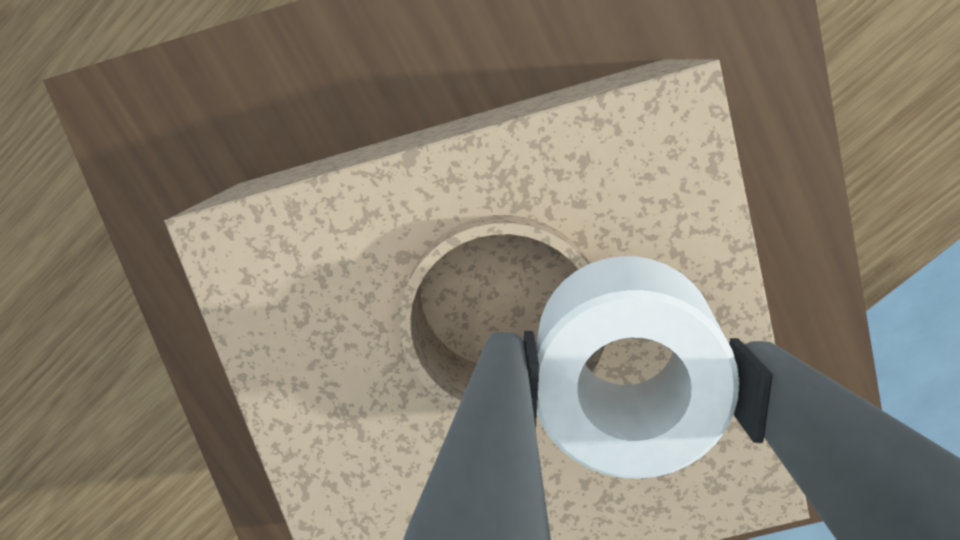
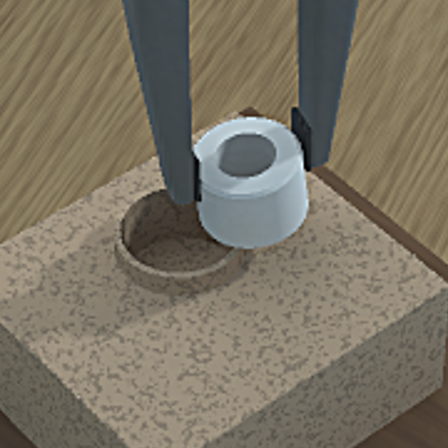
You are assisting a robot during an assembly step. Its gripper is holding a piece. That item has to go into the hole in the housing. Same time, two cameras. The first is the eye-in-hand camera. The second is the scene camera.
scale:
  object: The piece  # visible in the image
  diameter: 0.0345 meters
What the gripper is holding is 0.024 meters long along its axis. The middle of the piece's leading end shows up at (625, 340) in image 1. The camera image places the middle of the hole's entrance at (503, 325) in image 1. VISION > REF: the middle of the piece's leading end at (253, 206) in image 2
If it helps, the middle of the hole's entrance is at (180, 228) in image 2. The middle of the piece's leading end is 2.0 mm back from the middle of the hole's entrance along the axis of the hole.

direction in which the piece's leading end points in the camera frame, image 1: [0.12, -0.26, 0.96]
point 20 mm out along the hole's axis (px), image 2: (178, 183)
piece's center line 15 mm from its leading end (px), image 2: (248, 174)
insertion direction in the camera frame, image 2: [0.01, 0.72, 0.69]
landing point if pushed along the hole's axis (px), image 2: (253, 211)
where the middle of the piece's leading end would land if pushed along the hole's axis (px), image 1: (623, 337)

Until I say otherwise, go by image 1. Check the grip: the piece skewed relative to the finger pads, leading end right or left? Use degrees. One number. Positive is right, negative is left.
6

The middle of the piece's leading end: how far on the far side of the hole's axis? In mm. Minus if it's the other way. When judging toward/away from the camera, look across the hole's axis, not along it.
9

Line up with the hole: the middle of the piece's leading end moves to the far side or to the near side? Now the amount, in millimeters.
9 mm to the near side

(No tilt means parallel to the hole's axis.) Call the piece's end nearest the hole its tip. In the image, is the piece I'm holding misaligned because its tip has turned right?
Yes

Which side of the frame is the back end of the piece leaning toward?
Left

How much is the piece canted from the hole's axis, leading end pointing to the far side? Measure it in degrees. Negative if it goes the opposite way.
2

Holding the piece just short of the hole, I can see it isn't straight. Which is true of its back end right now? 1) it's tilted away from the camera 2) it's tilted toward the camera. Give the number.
2
